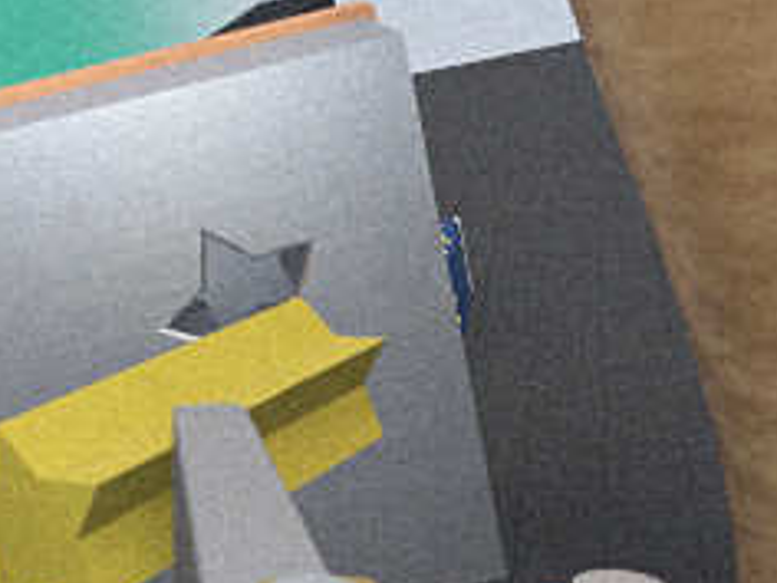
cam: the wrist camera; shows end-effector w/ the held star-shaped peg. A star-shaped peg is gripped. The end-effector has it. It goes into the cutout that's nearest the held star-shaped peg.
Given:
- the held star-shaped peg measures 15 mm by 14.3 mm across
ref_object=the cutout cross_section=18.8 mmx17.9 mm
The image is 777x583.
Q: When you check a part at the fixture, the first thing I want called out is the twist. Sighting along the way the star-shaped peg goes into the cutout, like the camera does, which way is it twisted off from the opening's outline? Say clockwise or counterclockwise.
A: clockwise
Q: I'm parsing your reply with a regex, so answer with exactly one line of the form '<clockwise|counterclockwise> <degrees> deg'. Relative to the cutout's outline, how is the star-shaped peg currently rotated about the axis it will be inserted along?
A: clockwise 13 deg
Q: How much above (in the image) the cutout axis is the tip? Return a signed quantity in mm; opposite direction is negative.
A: 1.1
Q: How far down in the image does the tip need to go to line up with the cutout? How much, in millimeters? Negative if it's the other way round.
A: 1.1
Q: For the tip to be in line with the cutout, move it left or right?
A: left
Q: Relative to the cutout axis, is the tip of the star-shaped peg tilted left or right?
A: right
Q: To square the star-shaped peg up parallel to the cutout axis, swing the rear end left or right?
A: right
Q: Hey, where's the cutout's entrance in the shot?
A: (250, 308)
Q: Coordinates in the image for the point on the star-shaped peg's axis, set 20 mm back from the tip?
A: (213, 433)
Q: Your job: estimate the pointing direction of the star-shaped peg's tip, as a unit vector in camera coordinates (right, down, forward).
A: [0.56, -0.23, 0.79]
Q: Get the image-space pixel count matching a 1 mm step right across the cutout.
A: 8.9
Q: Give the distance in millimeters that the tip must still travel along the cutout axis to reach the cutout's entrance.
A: Can't tell exactly when looking along the axis: about 19 to 39 mm. A side view would settle it.
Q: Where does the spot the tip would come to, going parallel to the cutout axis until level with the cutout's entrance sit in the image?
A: (284, 299)
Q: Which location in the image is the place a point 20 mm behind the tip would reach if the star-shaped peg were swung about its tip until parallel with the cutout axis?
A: (353, 441)
